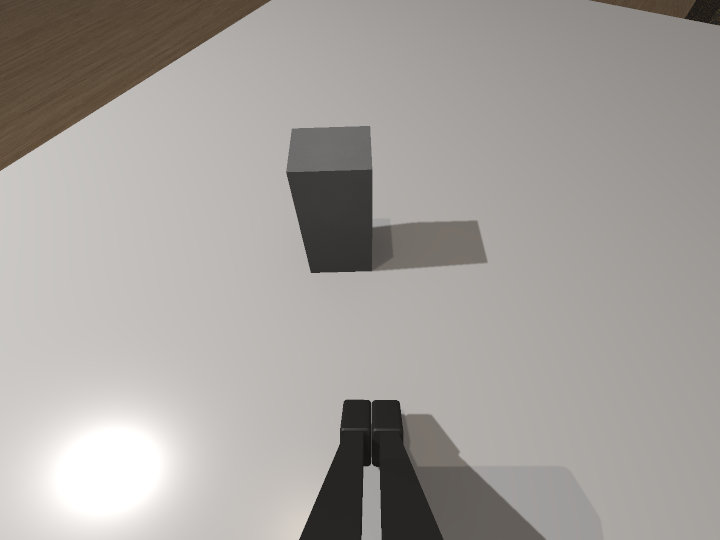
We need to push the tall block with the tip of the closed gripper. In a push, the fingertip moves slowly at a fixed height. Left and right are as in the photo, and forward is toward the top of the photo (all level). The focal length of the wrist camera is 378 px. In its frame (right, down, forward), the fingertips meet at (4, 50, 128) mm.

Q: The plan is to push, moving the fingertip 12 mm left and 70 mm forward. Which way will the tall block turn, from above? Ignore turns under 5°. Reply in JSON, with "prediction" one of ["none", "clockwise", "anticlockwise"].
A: {"prediction": "none"}

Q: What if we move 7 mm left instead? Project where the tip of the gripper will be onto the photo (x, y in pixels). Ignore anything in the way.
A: (352, 416)
